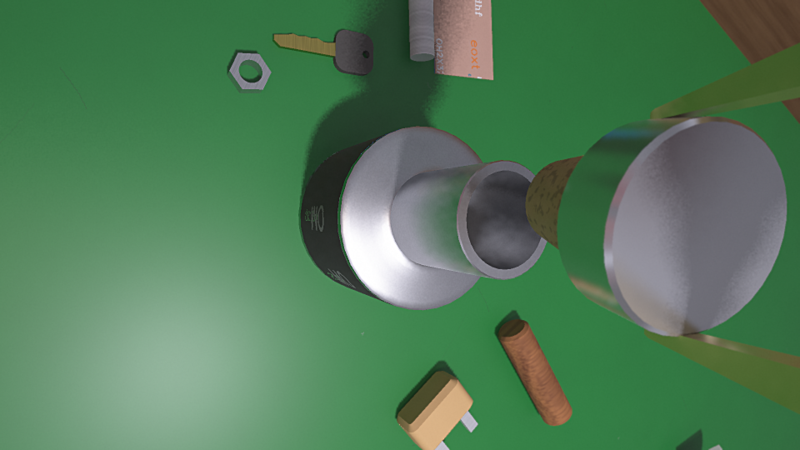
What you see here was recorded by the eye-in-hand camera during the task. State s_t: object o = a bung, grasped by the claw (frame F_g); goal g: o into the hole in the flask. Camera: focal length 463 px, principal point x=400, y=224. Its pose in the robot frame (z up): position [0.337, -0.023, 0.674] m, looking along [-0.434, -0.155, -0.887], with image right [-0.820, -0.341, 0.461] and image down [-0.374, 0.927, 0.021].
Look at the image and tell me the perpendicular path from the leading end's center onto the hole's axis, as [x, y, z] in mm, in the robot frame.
[0.5, 6.3, 0.0]
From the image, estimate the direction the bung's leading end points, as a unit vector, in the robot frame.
[-0.13, -0.22, -0.97]
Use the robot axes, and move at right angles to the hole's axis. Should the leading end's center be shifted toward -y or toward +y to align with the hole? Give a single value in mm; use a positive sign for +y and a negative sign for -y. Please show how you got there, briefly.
Move toward the bottom of the picture ≈ 5.6 mm, along [-0.39, 0.92, 0.00]
Move further from the camera ≈ -2.9 mm, along [-0.92, -0.39, 0.00]
y: 5.6 × 0.92 + -2.9 × -0.39 = 6.3 mm
Answer: +6.3
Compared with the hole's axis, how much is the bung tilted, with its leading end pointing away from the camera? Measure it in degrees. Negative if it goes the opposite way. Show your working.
Leading end at x=562, y=201
30 mm back along its center line: x=640, y=218
If it were straight, that would be at x=662, y=198
The difference has a component of 17.5 px nearer to the camera
At about 2.79 px/mm, that's 17.5 / 2.79 = 6.3 mm
Its rear end leans asin(6.3 / 30) = 12° that way, so its leading end points further from the camera
Answer: +12
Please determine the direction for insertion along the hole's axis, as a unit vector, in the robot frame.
[0.00, 0.00, -1.00]
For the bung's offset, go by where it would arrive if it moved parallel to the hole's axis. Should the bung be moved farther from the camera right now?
No
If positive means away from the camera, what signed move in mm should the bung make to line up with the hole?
-2.9 mm
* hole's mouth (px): x=507, y=220
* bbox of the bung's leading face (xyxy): [525, 159, 597, 241]
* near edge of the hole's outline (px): x=466, y=220
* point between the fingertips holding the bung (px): x=653, y=223
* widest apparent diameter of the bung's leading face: 83 px
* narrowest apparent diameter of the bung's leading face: 70 px
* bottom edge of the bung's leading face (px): x=558, y=241
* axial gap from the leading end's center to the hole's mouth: 20.5 mm
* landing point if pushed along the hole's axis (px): x=513, y=202
